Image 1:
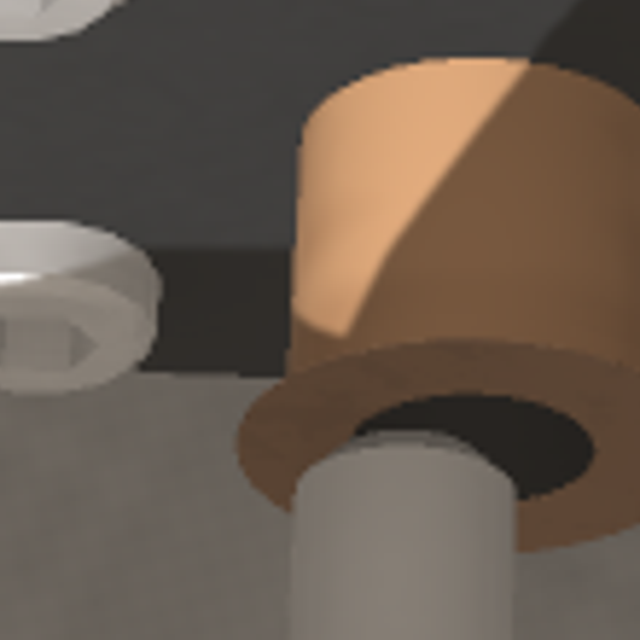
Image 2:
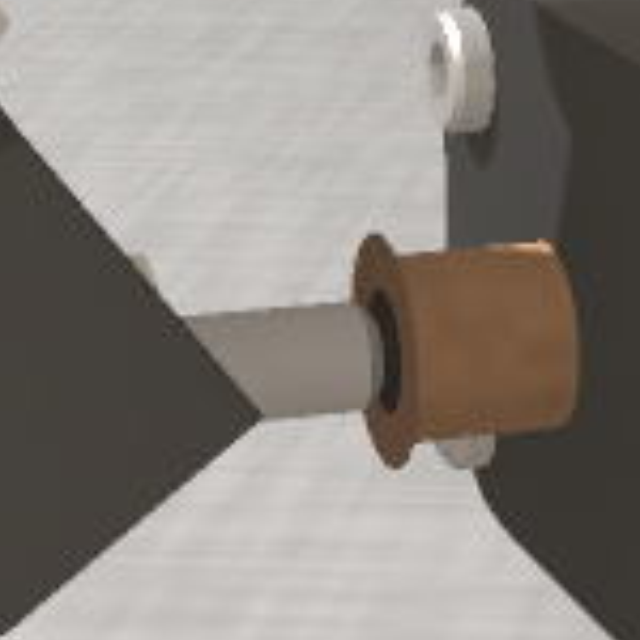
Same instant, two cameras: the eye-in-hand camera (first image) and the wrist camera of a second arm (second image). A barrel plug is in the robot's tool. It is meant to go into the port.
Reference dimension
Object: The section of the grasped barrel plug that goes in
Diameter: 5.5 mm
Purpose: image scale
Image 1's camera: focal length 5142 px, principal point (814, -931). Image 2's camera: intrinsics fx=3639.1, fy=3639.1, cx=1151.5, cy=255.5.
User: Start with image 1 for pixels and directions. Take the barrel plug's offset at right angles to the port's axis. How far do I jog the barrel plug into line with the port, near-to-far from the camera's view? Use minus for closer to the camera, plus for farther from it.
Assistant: -0.6 mm
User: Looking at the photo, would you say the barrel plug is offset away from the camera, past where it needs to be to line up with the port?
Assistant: Yes
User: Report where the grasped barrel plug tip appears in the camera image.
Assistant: (407, 465)
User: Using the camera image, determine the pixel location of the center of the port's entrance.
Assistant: (471, 449)
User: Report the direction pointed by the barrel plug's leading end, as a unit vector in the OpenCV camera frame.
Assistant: [-0.01, -0.75, 0.66]
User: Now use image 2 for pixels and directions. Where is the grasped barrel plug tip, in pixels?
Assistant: (372, 354)
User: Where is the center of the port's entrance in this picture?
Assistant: (384, 350)
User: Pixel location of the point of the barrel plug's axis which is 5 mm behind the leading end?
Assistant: (272, 364)
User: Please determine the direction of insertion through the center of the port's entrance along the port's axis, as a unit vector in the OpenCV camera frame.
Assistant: [0.89, -0.09, 0.46]
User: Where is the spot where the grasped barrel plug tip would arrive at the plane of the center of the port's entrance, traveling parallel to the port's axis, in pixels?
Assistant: (375, 354)
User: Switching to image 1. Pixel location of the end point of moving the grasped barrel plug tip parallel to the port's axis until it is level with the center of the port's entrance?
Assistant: (407, 459)
